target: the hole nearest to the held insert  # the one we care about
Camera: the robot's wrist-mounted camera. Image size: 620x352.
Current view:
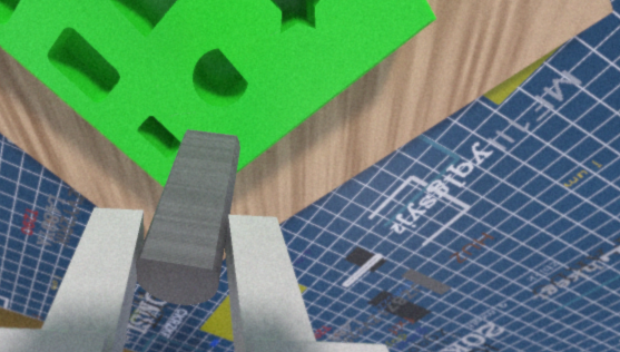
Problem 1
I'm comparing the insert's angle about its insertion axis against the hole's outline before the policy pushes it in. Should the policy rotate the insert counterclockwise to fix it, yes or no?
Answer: No.
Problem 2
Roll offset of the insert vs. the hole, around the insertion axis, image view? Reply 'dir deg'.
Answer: ccw 42
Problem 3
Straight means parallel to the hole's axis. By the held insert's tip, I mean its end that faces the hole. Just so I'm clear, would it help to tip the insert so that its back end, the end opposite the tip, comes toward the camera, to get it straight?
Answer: Yes
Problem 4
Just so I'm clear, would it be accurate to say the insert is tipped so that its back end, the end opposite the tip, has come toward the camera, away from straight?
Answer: No
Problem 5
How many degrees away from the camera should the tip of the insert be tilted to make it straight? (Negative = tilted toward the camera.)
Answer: 5°
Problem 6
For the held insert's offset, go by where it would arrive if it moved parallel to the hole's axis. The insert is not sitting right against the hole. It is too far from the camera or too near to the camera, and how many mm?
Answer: Too far from the camera, by 11.2 mm.
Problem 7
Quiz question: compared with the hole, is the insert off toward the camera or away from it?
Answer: Away from it
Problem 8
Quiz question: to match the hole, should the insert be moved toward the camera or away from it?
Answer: Toward it
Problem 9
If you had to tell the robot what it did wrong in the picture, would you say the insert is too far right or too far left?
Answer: I'd say it's too far left.
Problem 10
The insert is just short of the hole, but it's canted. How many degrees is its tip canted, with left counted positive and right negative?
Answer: -5°
